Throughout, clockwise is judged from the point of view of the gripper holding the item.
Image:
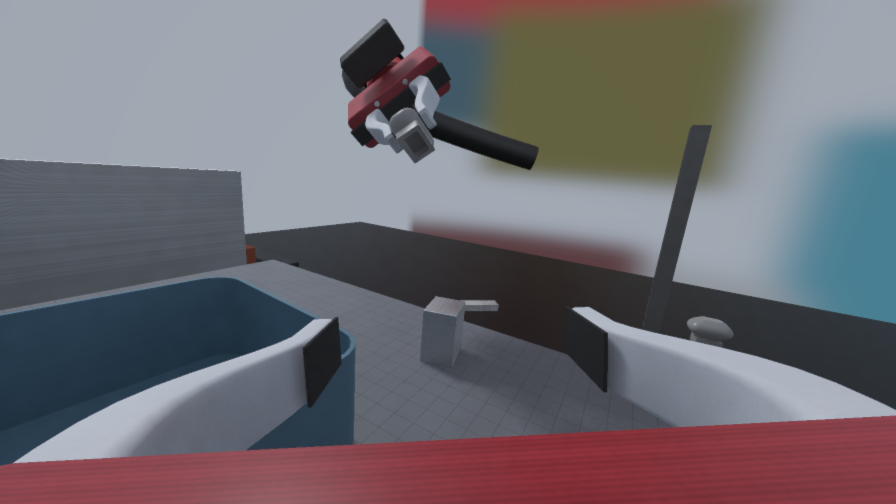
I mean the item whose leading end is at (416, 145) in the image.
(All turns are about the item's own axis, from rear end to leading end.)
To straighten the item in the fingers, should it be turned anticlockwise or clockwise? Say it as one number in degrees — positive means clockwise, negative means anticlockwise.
1
